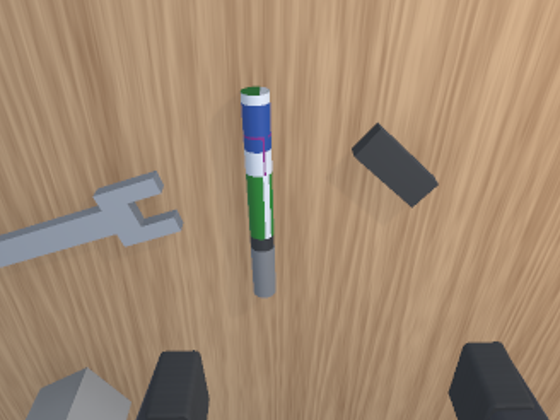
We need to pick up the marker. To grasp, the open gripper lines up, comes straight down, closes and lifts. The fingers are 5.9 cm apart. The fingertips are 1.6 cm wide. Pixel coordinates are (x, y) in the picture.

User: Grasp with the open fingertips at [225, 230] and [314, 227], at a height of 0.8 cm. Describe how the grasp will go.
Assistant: It's held firmly, and lifts cleanly.
